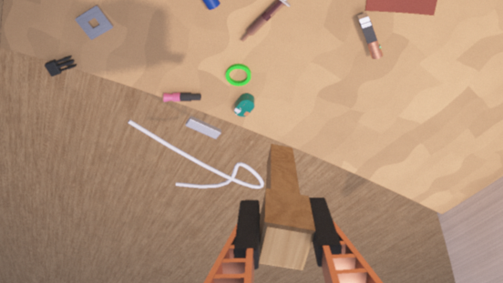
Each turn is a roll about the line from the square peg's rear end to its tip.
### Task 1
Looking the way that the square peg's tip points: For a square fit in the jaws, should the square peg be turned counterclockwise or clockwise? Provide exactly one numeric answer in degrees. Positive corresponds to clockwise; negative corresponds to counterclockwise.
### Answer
-13
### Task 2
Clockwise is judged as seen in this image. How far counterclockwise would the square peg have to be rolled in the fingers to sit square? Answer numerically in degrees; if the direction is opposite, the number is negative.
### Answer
13
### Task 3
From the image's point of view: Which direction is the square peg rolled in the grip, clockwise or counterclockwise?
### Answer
Clockwise
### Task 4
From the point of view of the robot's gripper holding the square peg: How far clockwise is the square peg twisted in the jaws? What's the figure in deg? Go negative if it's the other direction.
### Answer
13
